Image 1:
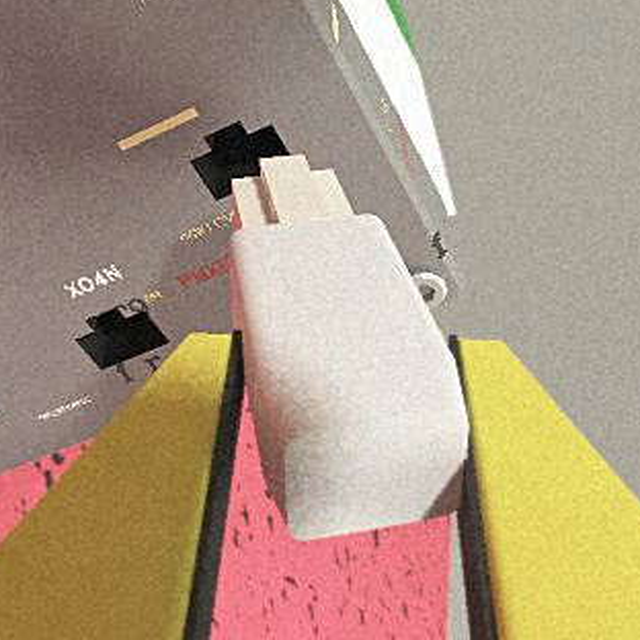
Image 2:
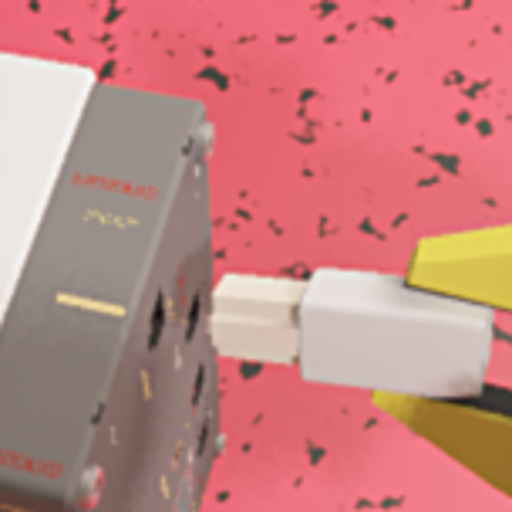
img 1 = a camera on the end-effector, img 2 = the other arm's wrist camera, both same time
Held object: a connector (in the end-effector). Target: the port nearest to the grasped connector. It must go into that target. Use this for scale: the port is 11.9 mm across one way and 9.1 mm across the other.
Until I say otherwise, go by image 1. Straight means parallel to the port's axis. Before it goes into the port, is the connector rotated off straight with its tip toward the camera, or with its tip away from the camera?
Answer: It's rotated with its tip away from the camera.

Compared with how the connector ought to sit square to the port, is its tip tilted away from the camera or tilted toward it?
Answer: Away from the camera

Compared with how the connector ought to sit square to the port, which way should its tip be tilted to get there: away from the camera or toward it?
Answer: Toward it

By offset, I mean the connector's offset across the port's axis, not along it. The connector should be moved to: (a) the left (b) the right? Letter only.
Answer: a

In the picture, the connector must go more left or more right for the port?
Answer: More left

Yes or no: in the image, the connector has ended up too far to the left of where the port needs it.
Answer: No

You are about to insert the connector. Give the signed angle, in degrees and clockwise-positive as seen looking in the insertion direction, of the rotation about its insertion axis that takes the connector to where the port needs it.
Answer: -26°

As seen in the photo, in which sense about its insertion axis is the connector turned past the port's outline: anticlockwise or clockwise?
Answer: clockwise

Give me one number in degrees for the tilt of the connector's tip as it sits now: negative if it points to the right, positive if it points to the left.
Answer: +10°

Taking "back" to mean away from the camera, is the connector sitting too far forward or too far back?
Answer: too far forward
